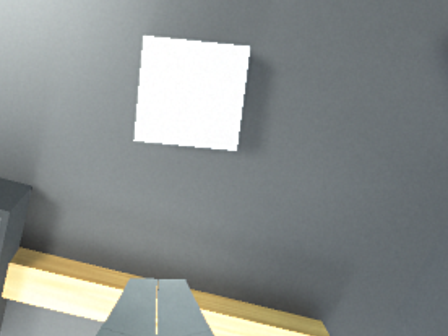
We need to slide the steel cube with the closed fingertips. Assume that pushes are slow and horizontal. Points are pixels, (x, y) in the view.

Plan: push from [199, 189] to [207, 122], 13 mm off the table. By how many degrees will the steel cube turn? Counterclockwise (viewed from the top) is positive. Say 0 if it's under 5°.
6
